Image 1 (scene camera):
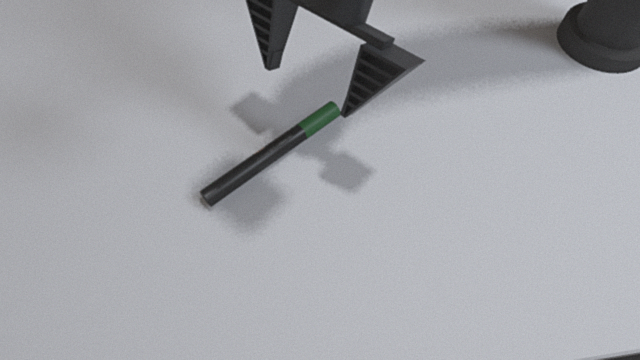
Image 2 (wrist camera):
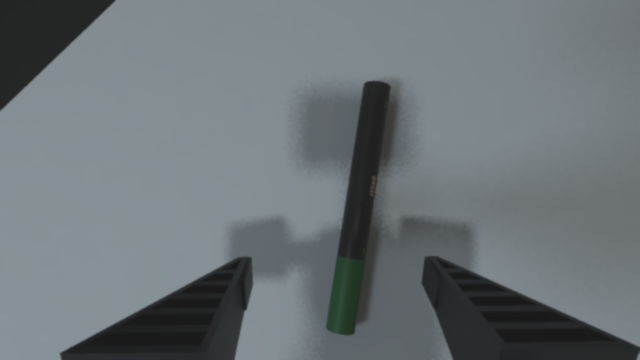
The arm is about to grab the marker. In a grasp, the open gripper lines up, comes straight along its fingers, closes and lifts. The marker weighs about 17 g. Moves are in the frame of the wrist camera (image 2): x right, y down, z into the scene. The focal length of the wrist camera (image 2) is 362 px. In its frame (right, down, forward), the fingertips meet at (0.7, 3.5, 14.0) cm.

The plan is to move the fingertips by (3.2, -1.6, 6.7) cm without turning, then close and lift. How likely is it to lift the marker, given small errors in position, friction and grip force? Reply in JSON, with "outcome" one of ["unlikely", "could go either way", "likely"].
{"outcome": "likely"}
